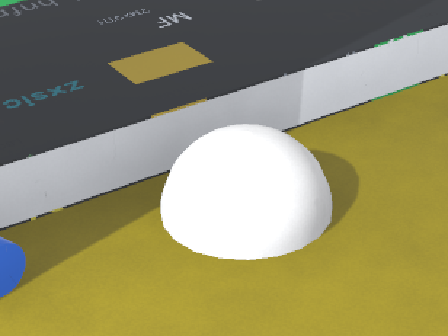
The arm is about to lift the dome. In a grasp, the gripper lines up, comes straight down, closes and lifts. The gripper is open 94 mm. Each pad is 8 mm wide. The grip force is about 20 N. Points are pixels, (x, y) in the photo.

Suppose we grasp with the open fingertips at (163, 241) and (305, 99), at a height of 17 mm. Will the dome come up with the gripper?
No
